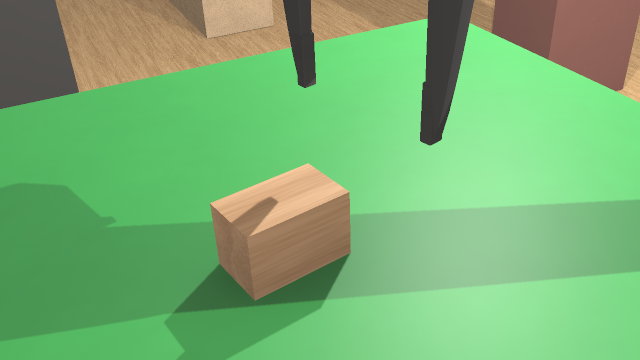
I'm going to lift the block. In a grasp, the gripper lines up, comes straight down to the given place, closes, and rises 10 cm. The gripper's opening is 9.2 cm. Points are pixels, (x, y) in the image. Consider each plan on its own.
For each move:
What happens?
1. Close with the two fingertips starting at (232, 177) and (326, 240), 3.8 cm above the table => It's held firmly, and lifts cleanly.
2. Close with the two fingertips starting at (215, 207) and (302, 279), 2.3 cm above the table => It's held firmly, and lifts cleanly.
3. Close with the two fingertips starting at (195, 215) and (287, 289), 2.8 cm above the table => It's held firmly, and lifts cleanly.
